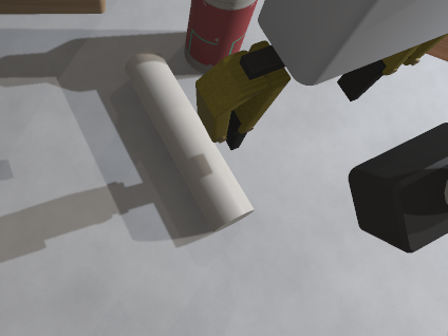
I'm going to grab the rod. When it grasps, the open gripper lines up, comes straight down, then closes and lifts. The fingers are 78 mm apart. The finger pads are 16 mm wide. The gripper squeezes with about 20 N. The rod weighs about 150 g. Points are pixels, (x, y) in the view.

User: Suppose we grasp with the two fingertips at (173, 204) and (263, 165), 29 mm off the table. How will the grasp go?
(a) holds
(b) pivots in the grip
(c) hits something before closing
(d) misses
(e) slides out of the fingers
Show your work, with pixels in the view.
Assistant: Way in: clear.
The fingers overlap it by 7 mm from their tips.
They meet a corner or a slope.
That's too steep for friction to hold.
Answer: e
